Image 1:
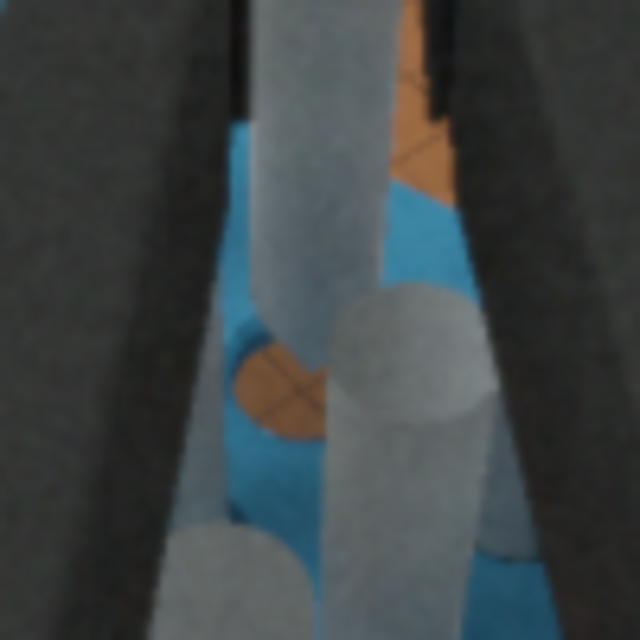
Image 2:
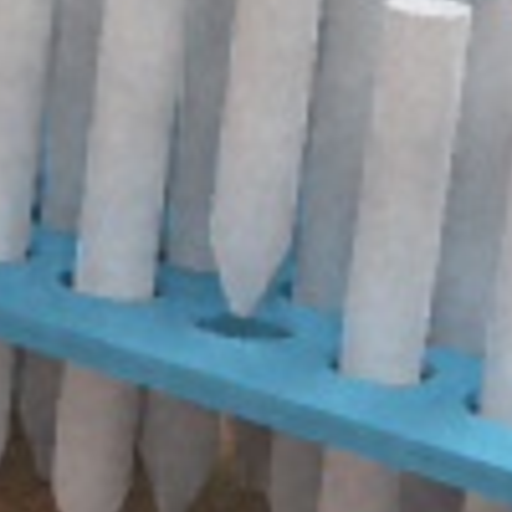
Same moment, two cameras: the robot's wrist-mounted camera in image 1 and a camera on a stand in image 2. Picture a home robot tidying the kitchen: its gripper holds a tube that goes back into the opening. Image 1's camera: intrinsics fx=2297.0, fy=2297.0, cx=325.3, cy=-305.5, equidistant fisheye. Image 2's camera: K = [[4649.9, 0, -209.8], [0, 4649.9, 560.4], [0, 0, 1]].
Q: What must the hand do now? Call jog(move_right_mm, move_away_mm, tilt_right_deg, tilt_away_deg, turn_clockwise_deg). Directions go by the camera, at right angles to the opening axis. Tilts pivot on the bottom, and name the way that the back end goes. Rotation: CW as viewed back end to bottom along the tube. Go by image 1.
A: jog(-0.6, -0.4, 0, 0, 0)
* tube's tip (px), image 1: (313, 357)
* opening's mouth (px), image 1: (305, 371)
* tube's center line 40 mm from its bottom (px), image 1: (325, 31)
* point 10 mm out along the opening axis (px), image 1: (307, 301)
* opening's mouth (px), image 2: (244, 323)
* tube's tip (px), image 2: (240, 311)
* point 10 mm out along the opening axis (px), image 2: (253, 246)
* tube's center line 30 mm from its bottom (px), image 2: (269, 77)
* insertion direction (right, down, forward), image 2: [-0.09, 0.93, 0.35]
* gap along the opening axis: 2 mm
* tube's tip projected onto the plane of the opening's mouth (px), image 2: (239, 323)
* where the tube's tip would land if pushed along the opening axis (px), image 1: (312, 367)
